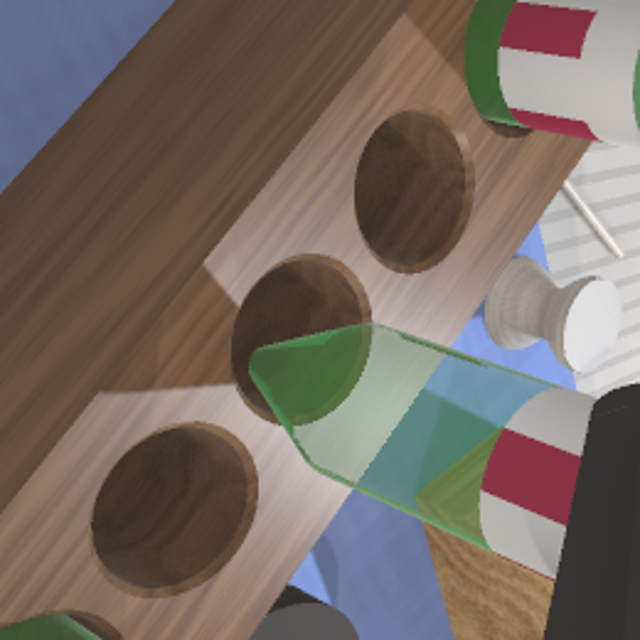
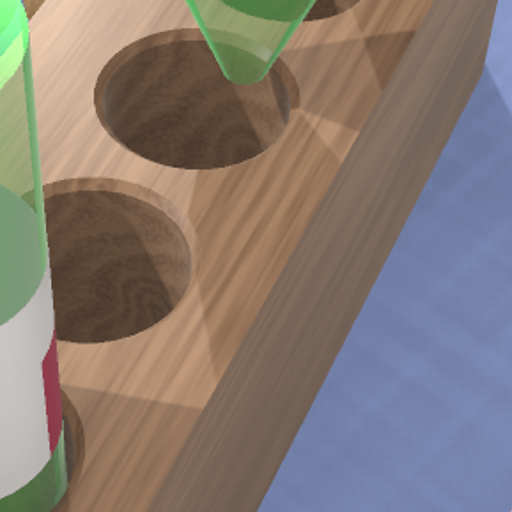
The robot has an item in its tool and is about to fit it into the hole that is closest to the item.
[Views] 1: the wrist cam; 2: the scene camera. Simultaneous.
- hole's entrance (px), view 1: (305, 341)
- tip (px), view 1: (264, 364)
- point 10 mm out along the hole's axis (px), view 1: (352, 359)
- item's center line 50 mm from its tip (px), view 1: (538, 473)
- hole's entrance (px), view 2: (197, 96)
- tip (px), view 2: (244, 70)
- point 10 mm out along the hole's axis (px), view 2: (198, 33)
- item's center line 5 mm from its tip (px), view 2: (246, 39)
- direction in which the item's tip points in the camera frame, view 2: [-0.02, 0.59, 0.81]
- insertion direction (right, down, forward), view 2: [-0.02, 0.59, 0.81]
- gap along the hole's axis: 0.1 mm
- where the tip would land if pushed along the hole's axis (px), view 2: (244, 71)
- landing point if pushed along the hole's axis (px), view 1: (263, 364)

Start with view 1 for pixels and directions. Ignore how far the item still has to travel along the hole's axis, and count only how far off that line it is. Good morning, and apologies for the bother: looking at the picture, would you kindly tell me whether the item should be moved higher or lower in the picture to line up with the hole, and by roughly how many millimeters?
Higher, by 5.2 mm

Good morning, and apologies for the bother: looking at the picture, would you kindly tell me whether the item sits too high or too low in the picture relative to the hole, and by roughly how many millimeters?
Too low, by 5.2 mm

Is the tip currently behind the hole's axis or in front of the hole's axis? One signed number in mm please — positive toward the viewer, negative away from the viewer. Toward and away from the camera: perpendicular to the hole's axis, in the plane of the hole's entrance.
5.6

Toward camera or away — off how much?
5.6 mm toward the camera.
